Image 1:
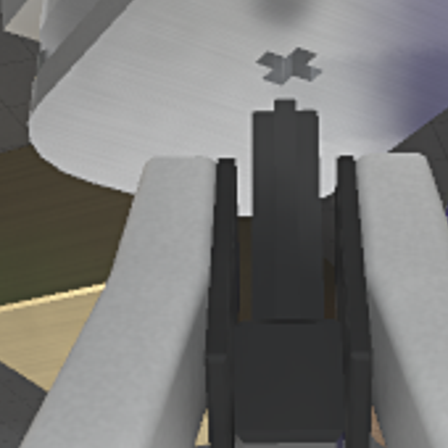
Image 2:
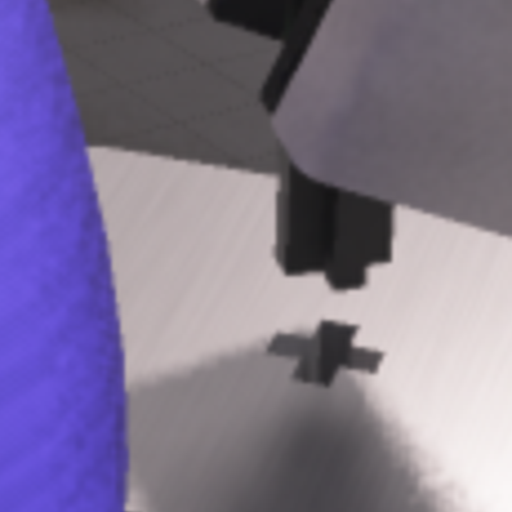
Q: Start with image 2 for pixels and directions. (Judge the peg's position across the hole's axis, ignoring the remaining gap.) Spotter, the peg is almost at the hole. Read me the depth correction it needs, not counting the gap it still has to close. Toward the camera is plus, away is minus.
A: +1 mm

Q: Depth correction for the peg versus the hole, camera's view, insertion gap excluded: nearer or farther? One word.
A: nearer

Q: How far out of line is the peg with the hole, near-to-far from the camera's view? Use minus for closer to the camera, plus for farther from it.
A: +1 mm

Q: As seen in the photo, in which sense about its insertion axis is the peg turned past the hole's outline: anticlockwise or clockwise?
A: anticlockwise

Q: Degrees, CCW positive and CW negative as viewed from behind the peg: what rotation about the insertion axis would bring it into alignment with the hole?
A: -33°

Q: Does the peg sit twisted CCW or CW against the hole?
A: It sits twisted 33° CCW.
